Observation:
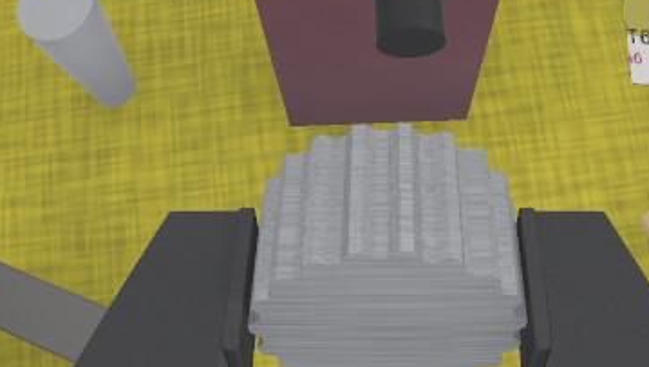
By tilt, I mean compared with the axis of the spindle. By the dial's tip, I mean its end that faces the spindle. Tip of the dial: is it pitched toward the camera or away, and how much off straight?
Away, 25°
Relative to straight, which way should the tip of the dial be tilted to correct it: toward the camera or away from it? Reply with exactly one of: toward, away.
toward
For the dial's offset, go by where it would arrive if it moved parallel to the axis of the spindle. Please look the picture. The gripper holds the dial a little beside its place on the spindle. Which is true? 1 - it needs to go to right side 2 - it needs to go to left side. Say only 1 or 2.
1
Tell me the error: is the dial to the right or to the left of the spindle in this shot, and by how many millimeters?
To the left, 3.2 millimeters
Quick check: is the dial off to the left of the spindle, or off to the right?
It's off to the left.
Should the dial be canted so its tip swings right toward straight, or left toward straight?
Left
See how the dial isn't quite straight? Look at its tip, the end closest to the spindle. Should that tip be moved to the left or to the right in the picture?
Left
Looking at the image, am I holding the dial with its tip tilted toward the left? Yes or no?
No
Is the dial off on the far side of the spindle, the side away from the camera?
Yes
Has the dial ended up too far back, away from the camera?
Yes
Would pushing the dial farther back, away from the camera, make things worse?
Yes
